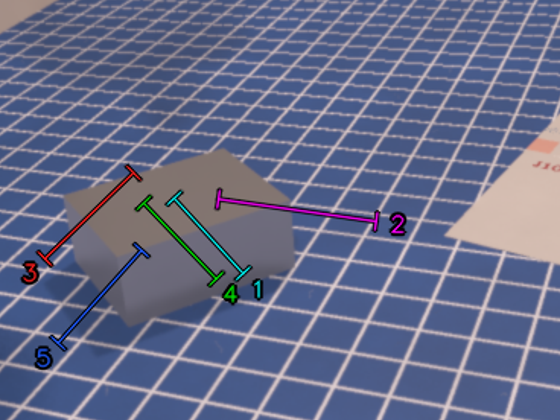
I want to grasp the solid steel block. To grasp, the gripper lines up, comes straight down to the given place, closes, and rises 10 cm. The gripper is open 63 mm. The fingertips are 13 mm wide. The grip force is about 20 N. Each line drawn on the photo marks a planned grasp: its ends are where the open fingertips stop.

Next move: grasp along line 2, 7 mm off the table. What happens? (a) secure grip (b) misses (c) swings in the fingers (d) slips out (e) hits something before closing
e
